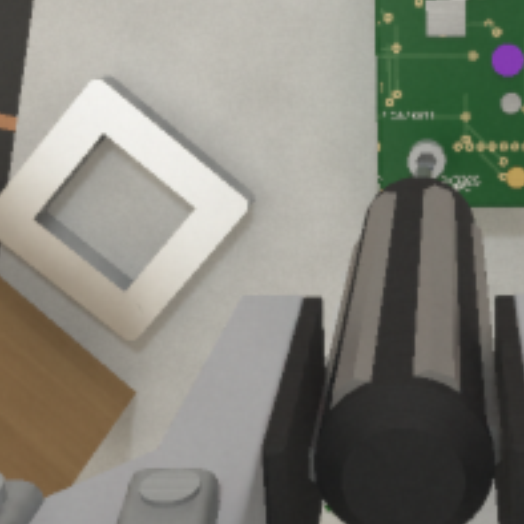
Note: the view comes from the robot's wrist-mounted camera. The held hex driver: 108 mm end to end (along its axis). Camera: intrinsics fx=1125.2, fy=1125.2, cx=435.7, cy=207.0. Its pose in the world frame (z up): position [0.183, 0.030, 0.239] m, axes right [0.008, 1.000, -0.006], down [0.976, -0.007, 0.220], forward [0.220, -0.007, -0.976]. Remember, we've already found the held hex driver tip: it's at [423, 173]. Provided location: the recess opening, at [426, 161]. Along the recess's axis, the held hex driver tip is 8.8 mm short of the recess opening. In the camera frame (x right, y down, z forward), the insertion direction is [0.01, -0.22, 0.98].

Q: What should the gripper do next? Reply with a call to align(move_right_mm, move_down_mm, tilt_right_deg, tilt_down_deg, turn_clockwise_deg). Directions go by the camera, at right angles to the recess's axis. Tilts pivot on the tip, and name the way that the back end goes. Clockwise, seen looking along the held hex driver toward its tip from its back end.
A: align(0.5, -0.6, 0, -5, 0)

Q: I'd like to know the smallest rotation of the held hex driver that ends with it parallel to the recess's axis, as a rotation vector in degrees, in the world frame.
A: [0, -5, 0]

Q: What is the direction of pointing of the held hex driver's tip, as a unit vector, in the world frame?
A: [-0.09, 0.00, -1.00]
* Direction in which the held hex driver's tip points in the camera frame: [0.01, -0.31, 0.95]
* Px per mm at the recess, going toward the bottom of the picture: 5.0
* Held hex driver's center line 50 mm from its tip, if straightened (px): [417, 239]
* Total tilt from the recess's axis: 5°
